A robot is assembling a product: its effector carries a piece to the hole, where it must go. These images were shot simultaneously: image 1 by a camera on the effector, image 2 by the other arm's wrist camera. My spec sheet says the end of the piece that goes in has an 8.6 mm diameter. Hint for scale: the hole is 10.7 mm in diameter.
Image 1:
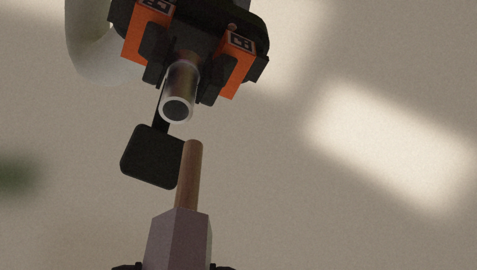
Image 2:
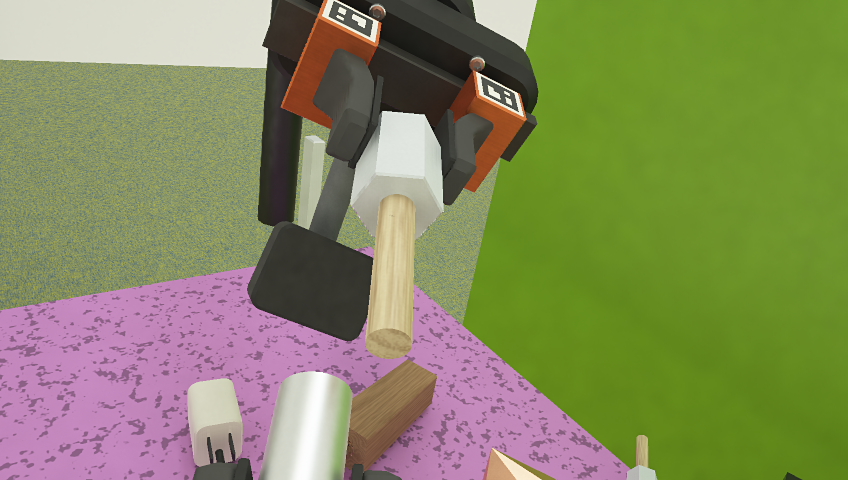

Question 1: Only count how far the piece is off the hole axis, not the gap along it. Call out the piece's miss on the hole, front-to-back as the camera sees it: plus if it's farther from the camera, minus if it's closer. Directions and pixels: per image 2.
-14 mm

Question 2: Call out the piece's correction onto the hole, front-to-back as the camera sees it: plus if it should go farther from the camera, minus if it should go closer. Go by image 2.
+14 mm
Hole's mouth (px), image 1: (175, 110)
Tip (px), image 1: (193, 146)
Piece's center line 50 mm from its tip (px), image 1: (180, 249)
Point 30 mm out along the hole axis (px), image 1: (164, 162)
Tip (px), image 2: (388, 344)
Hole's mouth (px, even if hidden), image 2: (315, 394)
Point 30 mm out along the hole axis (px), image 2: (334, 284)
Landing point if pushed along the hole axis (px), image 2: (388, 354)
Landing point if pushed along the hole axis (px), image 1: (193, 142)
